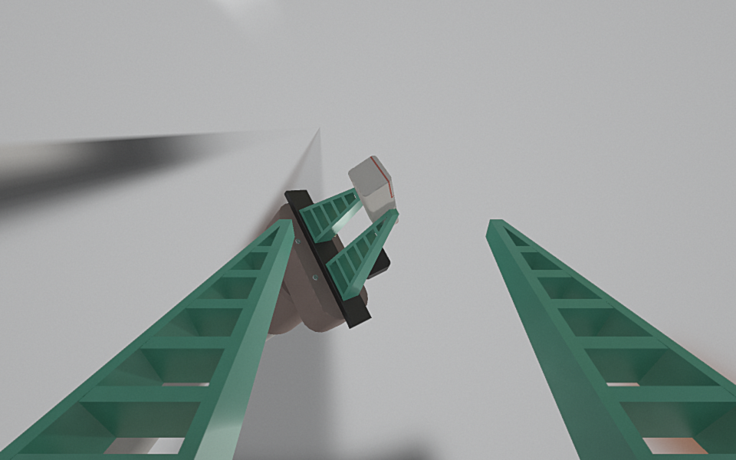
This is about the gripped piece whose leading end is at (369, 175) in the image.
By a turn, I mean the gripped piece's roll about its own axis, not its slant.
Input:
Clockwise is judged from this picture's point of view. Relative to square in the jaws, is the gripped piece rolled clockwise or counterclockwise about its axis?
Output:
counterclockwise
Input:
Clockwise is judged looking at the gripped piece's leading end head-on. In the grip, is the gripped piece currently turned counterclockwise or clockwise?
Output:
counterclockwise
